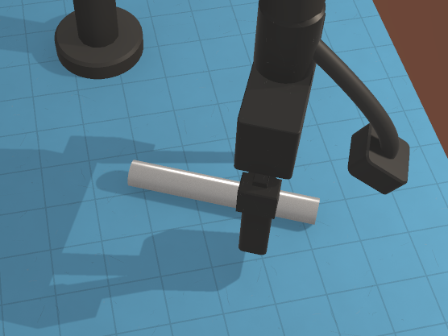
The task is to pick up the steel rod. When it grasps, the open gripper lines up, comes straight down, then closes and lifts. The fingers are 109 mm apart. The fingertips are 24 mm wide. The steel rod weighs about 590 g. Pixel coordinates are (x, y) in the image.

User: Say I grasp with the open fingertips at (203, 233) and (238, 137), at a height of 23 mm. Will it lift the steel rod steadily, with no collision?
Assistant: No.
